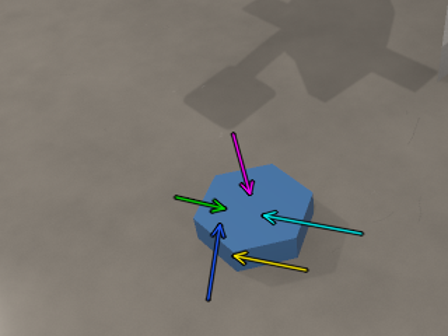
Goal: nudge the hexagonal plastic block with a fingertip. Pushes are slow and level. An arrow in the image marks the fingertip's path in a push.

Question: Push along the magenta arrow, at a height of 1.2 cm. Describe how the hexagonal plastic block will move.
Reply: It slides along with almost no turn.
